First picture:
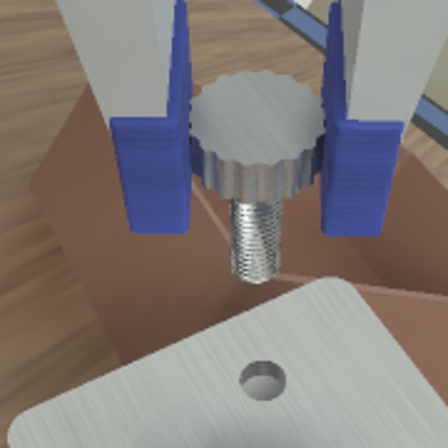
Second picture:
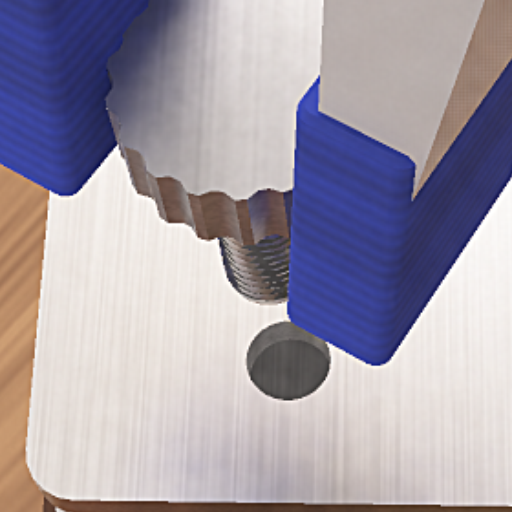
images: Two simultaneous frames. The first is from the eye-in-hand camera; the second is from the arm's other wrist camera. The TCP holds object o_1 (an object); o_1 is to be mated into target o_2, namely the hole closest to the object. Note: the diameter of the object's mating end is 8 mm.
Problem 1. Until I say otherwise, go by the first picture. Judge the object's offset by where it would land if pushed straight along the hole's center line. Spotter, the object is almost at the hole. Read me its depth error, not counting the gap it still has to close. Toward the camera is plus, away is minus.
-2.4 mm
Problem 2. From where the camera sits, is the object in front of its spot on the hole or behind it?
behind
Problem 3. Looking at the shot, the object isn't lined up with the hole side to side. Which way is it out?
Left
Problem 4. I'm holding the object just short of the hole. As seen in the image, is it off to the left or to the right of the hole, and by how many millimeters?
To the left, 1.7 mm
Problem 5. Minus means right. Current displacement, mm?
1.7 mm
